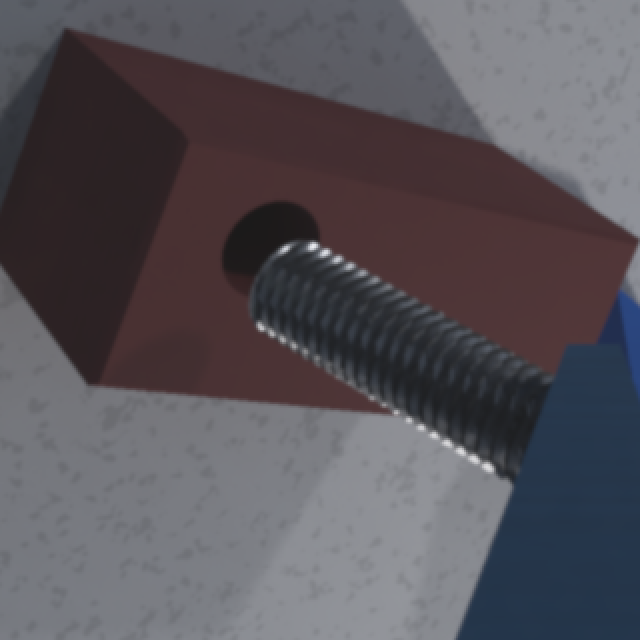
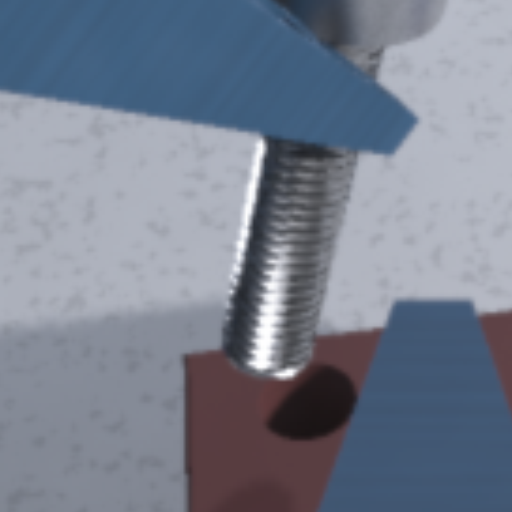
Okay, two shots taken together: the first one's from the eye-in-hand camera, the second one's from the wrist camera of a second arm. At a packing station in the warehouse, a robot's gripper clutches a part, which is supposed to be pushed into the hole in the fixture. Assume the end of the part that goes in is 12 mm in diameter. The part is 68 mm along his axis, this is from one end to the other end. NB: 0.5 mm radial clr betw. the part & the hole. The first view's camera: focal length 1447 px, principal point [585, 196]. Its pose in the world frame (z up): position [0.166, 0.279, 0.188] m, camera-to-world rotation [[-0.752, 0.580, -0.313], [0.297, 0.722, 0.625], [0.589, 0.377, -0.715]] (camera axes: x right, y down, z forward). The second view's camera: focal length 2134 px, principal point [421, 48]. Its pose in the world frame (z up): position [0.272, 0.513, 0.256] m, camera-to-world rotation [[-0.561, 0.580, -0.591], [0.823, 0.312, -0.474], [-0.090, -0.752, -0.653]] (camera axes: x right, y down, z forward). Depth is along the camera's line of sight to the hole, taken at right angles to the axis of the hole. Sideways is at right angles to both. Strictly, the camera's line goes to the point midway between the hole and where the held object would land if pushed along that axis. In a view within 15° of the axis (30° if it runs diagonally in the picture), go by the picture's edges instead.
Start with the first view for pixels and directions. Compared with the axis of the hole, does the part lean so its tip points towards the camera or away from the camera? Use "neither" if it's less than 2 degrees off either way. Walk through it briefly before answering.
Tip at [286, 285]
30 mm back along its center line: [483, 400]
If it were straight, that would be at [418, 412]
The difference has a component of 48.6 px away from the camera
At about 6.89 px/mm, that's 48.6 / 6.89 = 7.1 mm
Its rear end leans asin(7.1 / 30) = 14° that way, so its tip points towards the camera
=> towards
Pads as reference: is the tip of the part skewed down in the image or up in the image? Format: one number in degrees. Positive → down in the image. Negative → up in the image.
-5
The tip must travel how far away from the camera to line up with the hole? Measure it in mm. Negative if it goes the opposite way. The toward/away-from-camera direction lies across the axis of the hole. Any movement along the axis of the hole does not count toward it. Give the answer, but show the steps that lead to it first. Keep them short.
The first view: tip at [286, 285], hole at [271, 250]
The second view: tip at [266, 347], hole at [307, 401]
Let g be the gap along the axis, d the offset away from the first view's camera, and s the offset downward in the first view
s ≈ 1.9 mm
In the first view it looks 4.0 mm out along the axis: 0.59 g + 0.81 d - 0.01 s = 4.0
In the second view it looks 7.6 mm out along the axis: 0.65 g - 0.42 d - 0.64 s = 7.6
Solving: g = 11.4 mm, d = -3.3 mm
=> 3.3
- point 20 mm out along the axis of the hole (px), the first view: [349, 322]
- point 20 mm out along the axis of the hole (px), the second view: [287, 297]
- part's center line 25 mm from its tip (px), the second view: [298, 200]
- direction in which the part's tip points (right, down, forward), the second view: [-0.20, 0.79, 0.58]
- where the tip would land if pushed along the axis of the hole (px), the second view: [278, 405]
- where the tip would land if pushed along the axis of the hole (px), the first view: [244, 245]
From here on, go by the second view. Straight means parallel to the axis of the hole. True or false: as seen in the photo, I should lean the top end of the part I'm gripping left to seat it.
True
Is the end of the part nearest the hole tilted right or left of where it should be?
left
